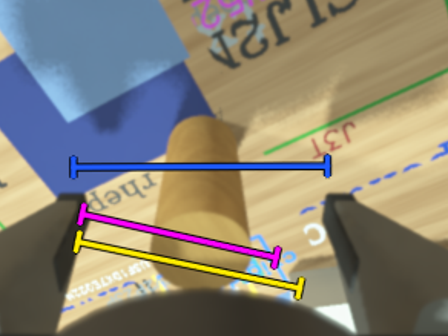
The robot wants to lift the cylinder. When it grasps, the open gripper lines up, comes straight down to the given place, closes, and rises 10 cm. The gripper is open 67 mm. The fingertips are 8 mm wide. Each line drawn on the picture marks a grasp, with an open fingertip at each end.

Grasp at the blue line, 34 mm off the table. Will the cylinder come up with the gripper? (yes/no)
yes
